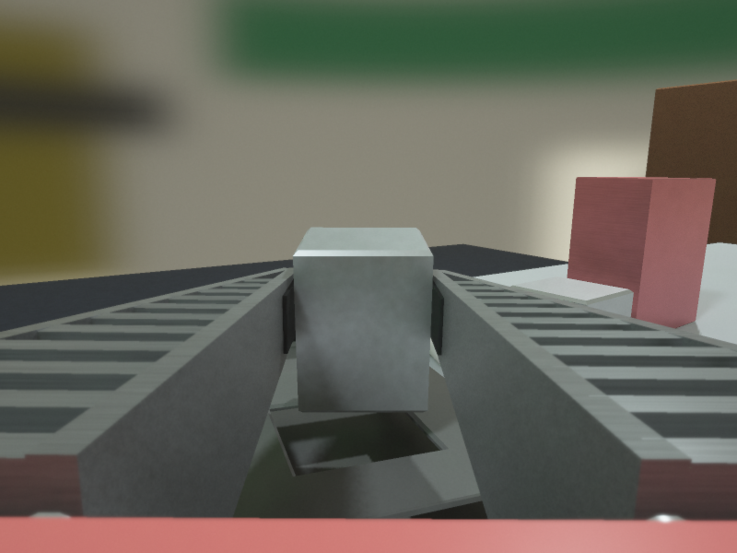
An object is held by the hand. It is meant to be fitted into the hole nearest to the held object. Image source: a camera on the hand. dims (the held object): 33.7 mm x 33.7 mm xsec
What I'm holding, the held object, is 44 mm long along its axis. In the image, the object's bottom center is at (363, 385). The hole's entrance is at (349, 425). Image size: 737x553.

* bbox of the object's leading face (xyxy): [303, 363, 422, 412]
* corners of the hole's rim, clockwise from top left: (269, 406), (388, 390), (443, 447), (296, 473)
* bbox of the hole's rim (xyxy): [269, 390, 443, 473]
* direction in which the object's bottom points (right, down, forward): [-0.01, 0.96, 0.28]
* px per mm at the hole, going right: 3.6
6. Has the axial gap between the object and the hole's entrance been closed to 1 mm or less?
no
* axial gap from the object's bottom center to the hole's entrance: 8.1 mm
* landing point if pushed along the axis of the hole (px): (363, 411)
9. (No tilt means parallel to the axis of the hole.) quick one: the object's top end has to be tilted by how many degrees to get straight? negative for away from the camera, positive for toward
-4°
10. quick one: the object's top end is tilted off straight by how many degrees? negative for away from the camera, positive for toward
+4°
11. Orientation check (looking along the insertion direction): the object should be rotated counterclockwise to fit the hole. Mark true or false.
True
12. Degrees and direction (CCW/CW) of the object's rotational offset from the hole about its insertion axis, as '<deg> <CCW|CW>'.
19 CW
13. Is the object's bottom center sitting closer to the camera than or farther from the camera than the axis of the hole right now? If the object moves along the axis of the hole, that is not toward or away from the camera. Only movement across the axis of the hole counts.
farther
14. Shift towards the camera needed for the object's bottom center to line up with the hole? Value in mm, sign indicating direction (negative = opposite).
+9.0
